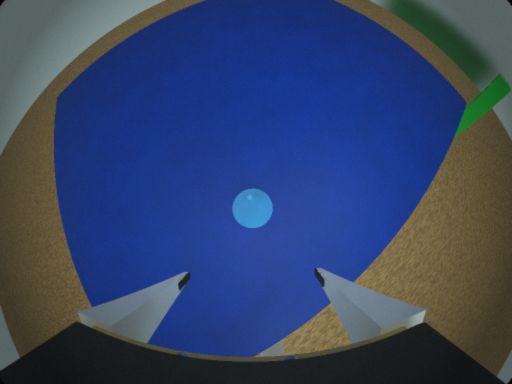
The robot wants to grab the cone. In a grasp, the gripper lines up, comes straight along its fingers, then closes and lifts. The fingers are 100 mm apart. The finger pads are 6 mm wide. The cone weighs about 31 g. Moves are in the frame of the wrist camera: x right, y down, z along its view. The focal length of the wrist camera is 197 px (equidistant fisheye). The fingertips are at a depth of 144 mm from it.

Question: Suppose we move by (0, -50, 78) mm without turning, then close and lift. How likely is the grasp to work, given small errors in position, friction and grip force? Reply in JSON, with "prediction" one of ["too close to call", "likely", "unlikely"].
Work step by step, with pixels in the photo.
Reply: Open fingertips: (209, 207) and (296, 203)
Their height above the table: 14 mm
Way in: clear.
The fingers overlap it by 31 mm from their tips.
Width at the pads: 36 mm
Once gripped, the pads press on it about 25° from head-on.
Weight: about 31 g
Center of mass: (251, 205)
The pads can hold that.
Answer: {"prediction": "likely"}

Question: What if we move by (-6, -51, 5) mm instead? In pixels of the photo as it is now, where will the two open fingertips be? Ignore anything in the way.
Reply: (181, 212) and (307, 206)

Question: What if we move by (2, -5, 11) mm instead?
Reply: (195, 265) and (313, 261)

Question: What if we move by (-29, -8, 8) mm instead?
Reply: (162, 259) and (277, 260)

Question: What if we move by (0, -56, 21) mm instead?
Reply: (194, 205) and (310, 200)

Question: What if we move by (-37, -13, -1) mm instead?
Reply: (148, 256) and (267, 258)

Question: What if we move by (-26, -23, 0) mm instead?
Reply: (159, 246) and (283, 245)

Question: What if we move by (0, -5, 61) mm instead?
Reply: (207, 249) and (298, 245)

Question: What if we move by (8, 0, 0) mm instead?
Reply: (199, 275) and (323, 270)
